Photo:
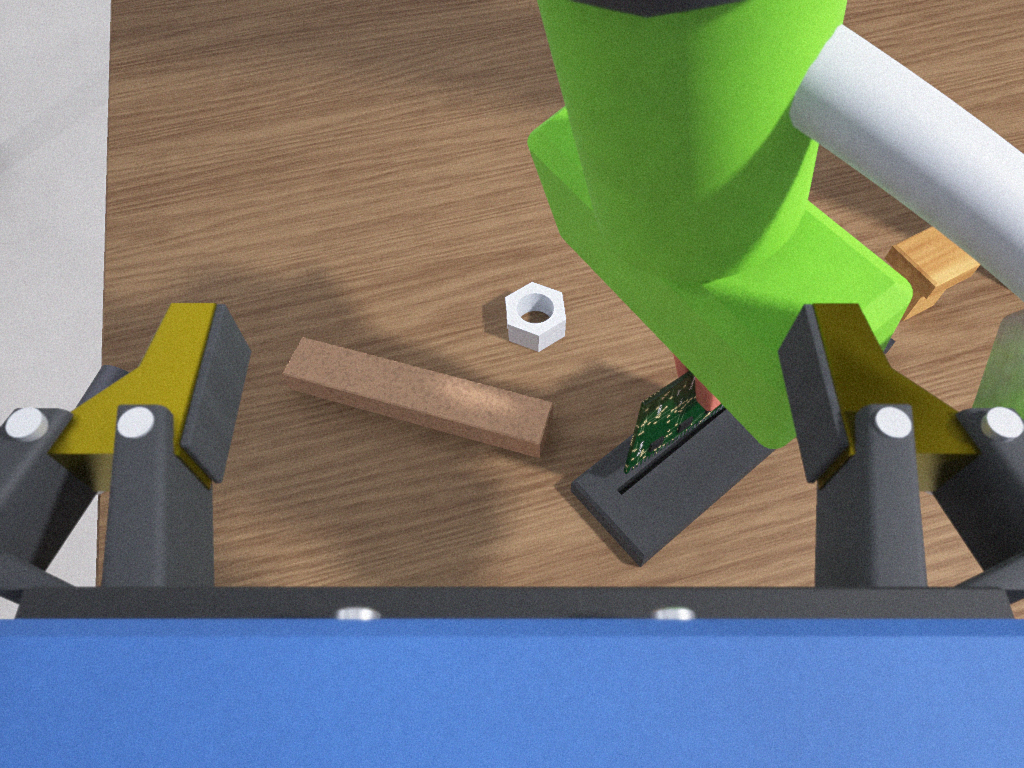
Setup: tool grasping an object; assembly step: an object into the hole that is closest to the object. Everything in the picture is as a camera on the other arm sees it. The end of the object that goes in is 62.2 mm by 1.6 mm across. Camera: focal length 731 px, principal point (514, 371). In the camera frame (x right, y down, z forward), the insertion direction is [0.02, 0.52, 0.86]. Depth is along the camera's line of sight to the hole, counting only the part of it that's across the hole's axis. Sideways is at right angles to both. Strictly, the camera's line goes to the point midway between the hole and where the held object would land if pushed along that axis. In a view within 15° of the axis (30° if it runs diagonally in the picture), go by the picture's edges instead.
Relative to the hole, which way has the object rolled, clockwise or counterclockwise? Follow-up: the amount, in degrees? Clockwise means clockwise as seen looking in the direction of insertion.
clockwise, 4°

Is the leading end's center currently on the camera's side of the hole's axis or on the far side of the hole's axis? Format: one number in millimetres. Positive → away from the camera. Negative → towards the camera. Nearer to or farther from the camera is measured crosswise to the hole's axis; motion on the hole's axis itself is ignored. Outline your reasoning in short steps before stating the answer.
Leading end at (686, 431), hole at (676, 445)
Gap along the axis ≈ 8.5 mm
Pushed straight in, it lands at (682, 440)
Its miss has a component of 6.5 px away from the camera
Scale that way ≈ 2.2 px/mm
Offset = 6.5 / 2.2 = 3.0 mm
Final answer: 3.0

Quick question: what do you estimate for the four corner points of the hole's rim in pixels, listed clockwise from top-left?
(616, 489), (728, 398), (733, 403), (621, 495)

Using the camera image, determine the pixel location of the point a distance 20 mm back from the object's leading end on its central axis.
(696, 406)

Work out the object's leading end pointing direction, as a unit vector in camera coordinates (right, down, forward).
[0.02, 0.52, 0.86]

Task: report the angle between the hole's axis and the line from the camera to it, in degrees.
28°
